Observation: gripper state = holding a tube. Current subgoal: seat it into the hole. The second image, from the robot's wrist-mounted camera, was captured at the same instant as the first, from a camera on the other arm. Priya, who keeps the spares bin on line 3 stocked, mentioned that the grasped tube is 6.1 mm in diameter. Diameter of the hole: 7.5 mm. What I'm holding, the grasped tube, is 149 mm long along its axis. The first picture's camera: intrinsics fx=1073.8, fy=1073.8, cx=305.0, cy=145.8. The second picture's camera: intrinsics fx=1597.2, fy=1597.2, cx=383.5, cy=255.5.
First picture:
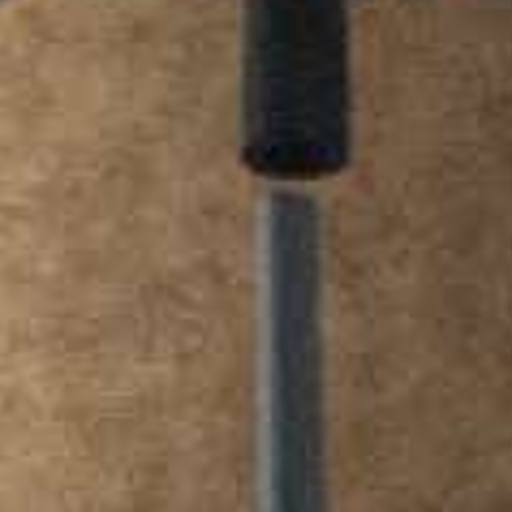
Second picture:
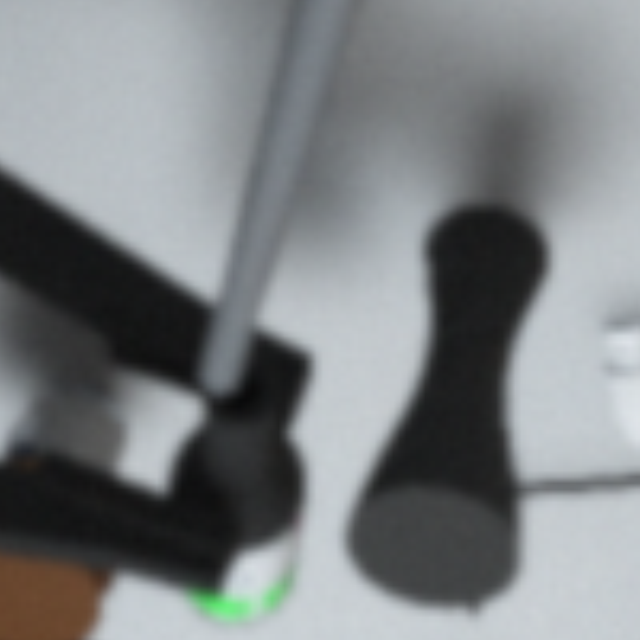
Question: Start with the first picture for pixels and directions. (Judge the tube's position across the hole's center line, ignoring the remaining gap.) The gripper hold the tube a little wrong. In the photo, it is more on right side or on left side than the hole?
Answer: Left side
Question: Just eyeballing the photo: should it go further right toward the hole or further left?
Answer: It should go further right.
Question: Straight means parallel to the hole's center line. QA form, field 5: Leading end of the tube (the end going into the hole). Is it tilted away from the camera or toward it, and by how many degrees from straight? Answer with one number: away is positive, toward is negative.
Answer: -6°
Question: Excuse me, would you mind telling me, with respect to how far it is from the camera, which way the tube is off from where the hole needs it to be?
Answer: Too near the camera
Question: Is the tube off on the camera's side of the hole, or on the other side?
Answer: the camera's side
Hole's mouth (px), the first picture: (295, 158)
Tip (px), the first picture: (288, 200)
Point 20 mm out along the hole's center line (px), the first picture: (296, 338)
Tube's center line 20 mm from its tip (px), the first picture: (291, 398)
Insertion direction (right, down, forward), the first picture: [-0.01, -0.90, 0.44]
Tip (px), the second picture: (219, 373)
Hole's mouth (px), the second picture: (238, 390)
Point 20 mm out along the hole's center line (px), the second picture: (239, 341)
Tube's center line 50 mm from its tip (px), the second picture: (258, 240)
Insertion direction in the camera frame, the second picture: [-0.09, 0.43, 0.90]
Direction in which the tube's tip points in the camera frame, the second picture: [-0.19, 0.40, 0.90]
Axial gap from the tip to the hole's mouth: 6 mm
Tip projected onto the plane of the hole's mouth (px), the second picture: (219, 388)
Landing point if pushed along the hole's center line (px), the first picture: (288, 146)
